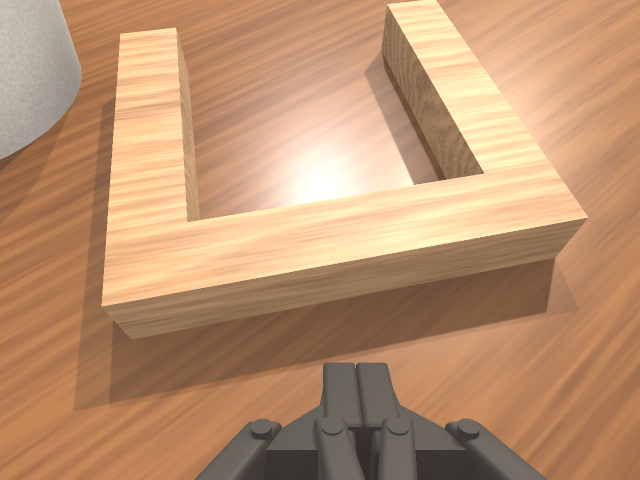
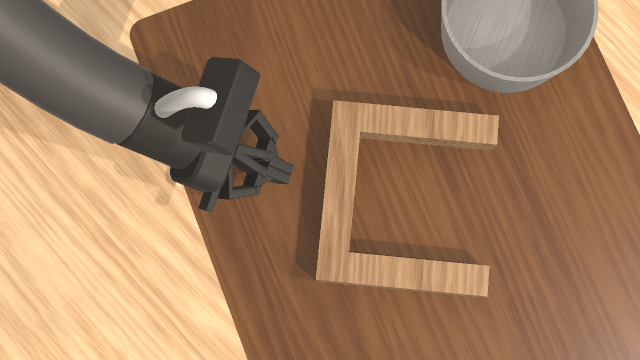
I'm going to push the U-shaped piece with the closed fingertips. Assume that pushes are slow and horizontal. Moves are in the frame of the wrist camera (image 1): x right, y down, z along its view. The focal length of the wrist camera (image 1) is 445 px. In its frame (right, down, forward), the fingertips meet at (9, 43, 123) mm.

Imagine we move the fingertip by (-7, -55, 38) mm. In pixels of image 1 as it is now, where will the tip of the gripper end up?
(326, 207)

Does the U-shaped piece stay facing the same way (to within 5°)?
Yes
